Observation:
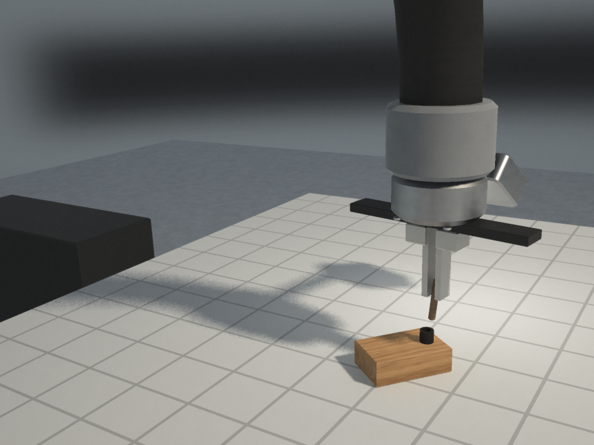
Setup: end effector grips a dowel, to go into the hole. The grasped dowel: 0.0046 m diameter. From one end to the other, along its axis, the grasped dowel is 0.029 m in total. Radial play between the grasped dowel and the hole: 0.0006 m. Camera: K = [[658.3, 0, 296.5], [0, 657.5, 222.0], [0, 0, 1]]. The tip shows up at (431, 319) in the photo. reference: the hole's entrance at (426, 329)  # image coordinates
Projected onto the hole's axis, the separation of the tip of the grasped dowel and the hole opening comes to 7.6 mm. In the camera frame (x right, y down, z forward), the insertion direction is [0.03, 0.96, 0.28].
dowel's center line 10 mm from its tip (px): (433, 305)
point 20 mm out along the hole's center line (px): (427, 301)
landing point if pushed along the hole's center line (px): (431, 330)
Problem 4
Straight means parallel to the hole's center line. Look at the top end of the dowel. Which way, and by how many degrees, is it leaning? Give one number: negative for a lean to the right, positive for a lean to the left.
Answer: -6°
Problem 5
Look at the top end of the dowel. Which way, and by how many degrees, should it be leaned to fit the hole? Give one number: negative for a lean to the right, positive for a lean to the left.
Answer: +6°
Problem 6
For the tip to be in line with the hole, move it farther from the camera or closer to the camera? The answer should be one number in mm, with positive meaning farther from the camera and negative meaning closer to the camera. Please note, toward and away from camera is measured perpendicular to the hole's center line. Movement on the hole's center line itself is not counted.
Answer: 0.1
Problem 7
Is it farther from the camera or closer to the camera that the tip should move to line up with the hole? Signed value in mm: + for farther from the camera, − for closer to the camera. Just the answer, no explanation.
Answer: 0.1
